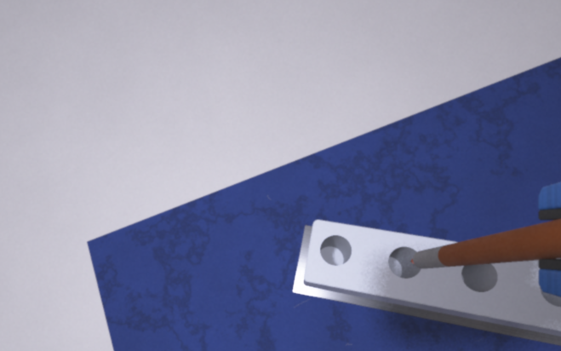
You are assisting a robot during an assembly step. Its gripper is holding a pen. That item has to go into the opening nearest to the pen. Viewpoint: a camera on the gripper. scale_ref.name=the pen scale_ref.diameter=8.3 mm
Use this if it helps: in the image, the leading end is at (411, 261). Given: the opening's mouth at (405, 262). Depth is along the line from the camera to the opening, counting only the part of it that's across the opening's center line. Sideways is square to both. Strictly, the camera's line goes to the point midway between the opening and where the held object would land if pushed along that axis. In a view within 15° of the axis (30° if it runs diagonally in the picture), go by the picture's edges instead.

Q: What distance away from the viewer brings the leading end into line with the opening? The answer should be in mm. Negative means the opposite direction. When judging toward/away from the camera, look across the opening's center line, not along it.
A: -3
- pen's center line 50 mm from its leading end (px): (453, 255)
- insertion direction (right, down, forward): [0.16, 0.18, 0.97]
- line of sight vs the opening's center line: 17°
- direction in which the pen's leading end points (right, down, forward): [0.16, 0.11, 0.98]
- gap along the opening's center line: 0 mm
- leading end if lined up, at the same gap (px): (405, 262)
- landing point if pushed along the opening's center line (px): (411, 261)
